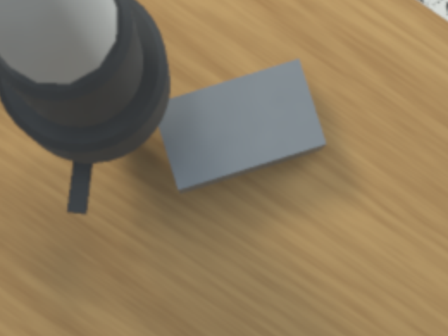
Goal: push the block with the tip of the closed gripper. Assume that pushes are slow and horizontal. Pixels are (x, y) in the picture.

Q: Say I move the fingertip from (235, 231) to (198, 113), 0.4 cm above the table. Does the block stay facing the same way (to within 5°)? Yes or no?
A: No
